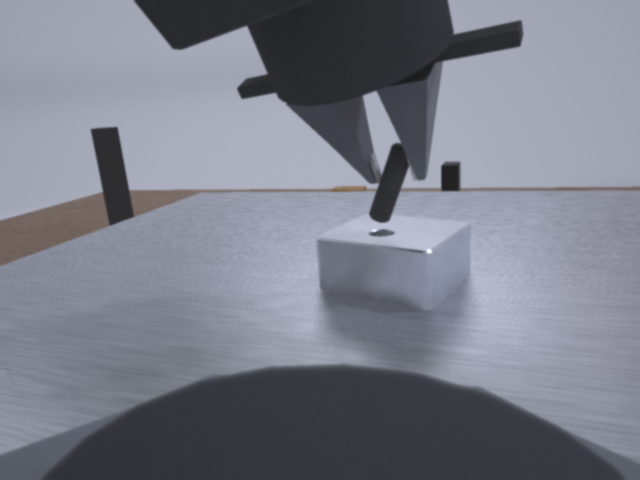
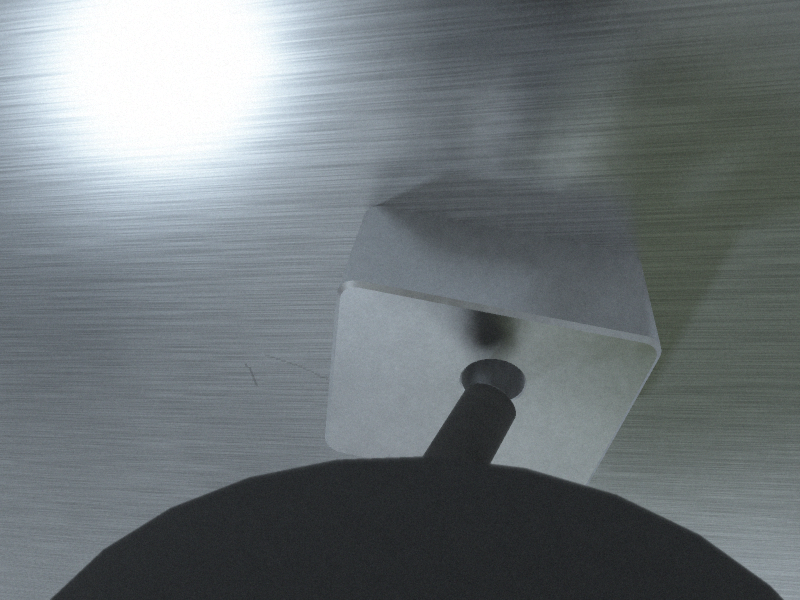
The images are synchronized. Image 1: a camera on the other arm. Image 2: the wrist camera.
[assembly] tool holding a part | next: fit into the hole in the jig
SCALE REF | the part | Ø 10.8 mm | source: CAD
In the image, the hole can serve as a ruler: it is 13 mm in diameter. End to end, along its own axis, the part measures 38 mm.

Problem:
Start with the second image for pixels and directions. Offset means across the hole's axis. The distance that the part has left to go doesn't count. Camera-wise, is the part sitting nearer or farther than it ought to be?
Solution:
nearer
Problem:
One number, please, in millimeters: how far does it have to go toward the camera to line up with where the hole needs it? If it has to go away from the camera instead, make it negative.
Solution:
-3.5 mm
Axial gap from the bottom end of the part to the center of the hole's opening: 7.8 mm
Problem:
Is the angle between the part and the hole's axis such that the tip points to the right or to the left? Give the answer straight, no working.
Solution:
Right
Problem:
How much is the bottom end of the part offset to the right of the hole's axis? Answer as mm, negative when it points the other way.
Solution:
0.1
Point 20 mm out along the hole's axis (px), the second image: (488, 462)
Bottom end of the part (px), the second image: (492, 399)
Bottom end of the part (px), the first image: (378, 219)
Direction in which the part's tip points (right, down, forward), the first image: [-0.26, 0.88, 0.41]
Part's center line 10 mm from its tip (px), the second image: (470, 436)
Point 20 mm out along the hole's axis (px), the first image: (379, 193)
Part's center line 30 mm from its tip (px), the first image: (398, 161)
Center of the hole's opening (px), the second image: (492, 382)
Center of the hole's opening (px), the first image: (381, 232)
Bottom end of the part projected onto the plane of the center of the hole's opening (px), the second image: (493, 370)
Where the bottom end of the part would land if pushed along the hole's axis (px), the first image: (379, 234)
